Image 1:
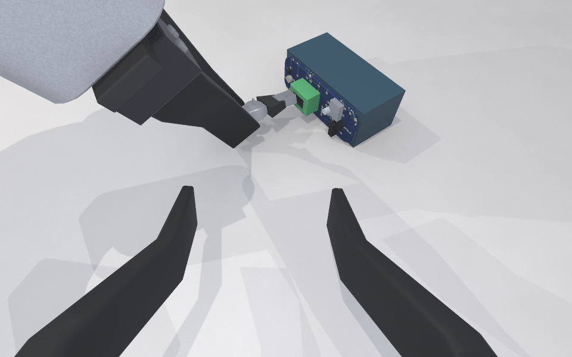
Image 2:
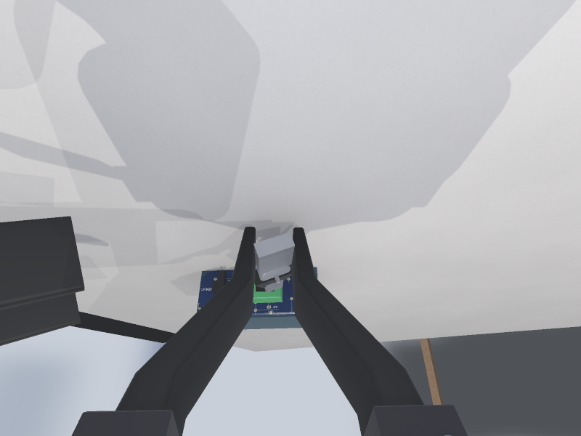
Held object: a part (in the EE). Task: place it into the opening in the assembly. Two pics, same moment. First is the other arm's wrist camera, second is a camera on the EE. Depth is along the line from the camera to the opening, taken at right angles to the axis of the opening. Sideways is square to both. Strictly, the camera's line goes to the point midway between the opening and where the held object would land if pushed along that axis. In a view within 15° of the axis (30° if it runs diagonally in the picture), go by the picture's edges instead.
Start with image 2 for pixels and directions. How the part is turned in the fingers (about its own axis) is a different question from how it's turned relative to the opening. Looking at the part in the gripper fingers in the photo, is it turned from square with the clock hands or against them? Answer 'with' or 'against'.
against

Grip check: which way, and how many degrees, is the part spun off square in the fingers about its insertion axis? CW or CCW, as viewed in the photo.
CCW 20°

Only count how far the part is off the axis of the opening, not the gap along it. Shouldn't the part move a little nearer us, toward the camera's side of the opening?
No

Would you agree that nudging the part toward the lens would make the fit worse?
Yes

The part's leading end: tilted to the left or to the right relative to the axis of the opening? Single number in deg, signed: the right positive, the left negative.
-6

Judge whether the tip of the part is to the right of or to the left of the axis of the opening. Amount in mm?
right, 3.5 mm

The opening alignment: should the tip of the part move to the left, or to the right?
left

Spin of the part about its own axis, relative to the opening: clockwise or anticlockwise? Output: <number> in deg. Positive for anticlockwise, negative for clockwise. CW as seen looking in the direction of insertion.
20

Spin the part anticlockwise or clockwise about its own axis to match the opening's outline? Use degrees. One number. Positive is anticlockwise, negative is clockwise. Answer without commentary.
-20
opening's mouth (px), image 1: (297, 100)
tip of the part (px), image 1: (292, 96)
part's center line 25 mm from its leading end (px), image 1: (253, 110)
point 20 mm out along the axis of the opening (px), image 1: (269, 114)
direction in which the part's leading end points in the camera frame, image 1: [0.88, -0.39, 0.28]
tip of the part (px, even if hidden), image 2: (272, 285)
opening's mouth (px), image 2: (265, 285)
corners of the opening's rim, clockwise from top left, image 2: (255, 279), (274, 279), (274, 291), (255, 291)
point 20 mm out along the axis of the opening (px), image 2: (259, 271)
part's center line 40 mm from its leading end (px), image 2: (274, 253)
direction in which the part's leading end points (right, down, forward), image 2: [-0.06, 0.49, 0.87]
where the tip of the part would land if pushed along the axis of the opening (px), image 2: (272, 285)
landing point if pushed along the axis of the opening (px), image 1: (293, 95)

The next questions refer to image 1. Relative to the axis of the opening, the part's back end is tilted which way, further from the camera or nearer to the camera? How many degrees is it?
further, 4 degrees

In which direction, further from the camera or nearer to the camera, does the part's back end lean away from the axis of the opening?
further
